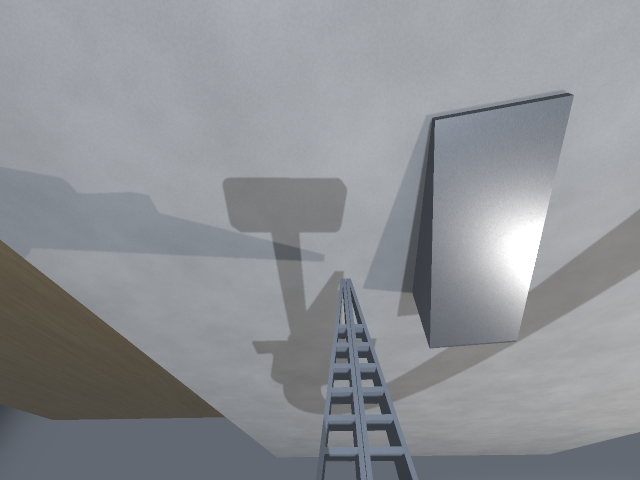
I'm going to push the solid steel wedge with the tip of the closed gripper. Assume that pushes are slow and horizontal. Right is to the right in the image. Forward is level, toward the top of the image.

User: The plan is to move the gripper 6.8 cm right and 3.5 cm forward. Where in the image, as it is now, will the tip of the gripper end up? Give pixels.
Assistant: (495, 236)

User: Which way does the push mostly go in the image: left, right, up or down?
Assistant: right

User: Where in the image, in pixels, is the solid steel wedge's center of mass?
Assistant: (468, 264)

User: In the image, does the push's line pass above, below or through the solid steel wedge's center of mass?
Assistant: Above it

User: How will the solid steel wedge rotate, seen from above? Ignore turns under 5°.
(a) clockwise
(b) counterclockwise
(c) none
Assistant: a
